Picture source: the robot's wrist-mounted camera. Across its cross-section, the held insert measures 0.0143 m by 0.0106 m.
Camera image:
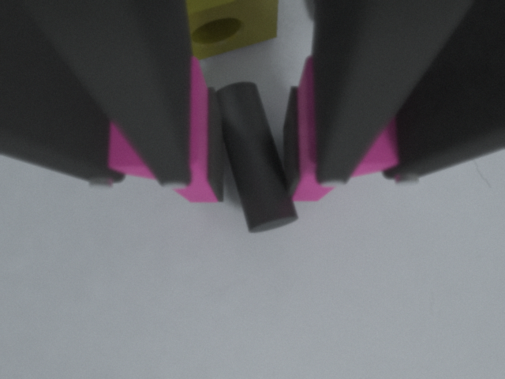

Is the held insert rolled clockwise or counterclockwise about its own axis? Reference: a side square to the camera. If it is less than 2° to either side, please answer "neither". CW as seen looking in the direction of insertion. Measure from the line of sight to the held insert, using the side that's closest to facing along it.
Clockwise
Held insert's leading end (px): (234, 92)
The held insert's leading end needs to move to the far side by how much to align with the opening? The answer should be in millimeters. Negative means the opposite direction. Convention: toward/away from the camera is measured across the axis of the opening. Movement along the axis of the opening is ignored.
-5.6
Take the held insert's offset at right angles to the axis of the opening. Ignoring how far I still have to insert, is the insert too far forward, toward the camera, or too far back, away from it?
It's too far back.
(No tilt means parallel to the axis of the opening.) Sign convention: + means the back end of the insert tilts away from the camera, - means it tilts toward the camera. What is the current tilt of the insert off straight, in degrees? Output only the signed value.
-6.0
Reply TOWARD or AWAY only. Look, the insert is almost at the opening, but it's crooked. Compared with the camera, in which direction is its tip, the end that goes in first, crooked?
AWAY
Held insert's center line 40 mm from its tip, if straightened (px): (274, 217)
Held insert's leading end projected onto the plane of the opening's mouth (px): (219, 43)
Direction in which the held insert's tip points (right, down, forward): [-0.26, -0.92, 0.30]
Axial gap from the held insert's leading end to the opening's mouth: 17.2 mm
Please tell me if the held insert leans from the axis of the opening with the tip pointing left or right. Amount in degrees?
Right, 1.1°
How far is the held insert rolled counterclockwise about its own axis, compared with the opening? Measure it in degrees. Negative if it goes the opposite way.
-1.1
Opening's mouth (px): (217, 33)
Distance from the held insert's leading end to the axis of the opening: 5.7 mm
